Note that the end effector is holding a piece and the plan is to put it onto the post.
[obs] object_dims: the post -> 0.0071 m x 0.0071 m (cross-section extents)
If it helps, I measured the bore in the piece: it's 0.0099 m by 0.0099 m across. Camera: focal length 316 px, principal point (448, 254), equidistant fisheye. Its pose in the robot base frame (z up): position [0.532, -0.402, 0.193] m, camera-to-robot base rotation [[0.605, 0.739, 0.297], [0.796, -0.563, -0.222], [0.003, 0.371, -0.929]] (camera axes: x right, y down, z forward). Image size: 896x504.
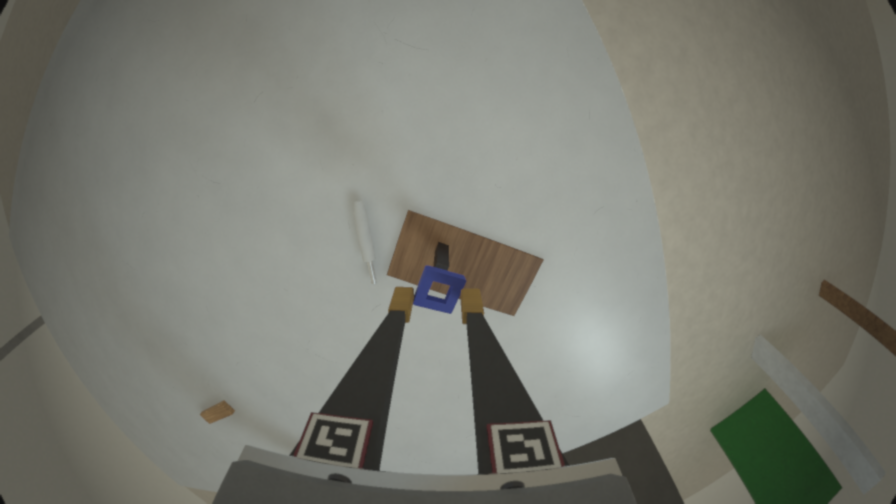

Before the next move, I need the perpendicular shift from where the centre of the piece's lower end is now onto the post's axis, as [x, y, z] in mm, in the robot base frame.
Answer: [2.1, -0.7, 0.0]
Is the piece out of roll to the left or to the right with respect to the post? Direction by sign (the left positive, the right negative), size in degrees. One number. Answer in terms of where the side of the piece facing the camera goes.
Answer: 0
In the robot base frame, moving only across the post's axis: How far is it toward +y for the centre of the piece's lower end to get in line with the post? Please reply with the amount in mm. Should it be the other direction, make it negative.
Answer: -1
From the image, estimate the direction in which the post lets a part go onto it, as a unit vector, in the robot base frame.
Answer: [0.00, 0.00, -1.00]
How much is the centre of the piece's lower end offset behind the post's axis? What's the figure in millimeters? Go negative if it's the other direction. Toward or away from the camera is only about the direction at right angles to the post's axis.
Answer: -2
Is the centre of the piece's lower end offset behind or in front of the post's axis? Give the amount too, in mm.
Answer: 2 mm in front
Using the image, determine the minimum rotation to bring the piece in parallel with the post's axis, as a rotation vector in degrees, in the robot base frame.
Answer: [5, -7, 0]
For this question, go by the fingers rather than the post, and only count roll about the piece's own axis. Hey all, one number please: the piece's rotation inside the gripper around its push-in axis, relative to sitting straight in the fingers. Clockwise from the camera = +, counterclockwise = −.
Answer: 19°
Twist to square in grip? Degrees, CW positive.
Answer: -19°
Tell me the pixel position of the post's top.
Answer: (440, 270)
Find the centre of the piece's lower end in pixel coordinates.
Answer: (438, 287)
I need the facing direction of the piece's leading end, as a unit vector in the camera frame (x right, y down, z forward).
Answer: [-0.14, -0.41, 0.90]
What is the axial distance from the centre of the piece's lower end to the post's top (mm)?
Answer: 24
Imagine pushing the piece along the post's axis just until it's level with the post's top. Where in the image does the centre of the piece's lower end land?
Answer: (439, 267)
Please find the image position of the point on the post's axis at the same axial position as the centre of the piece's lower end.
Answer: (439, 291)
